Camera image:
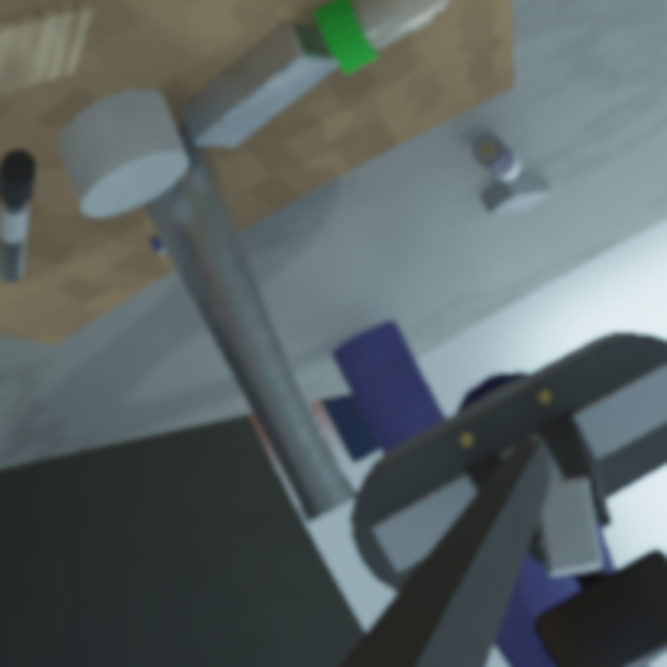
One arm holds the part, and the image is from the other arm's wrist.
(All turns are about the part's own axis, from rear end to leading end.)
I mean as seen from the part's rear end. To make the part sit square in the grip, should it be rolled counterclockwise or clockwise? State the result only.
clockwise

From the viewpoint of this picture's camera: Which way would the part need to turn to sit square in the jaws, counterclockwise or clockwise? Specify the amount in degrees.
20 degrees counterclockwise

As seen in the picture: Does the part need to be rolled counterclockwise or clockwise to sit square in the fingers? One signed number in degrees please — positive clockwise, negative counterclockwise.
-20
